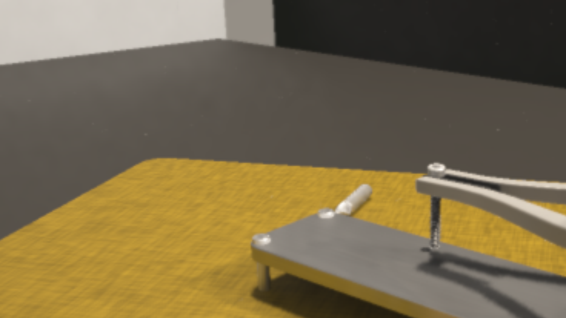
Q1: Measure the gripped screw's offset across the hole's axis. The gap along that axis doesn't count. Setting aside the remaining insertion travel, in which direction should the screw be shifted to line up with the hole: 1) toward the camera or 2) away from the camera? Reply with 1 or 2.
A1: 2
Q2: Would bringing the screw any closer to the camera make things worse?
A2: Yes
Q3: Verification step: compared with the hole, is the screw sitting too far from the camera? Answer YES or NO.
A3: NO
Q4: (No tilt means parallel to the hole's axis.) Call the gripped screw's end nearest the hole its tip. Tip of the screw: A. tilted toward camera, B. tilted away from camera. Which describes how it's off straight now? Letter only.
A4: B
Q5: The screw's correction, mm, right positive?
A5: -3.3 mm
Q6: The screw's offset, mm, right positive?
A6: 3.3 mm
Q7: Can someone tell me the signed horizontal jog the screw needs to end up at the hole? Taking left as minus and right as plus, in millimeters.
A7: -3.3 mm
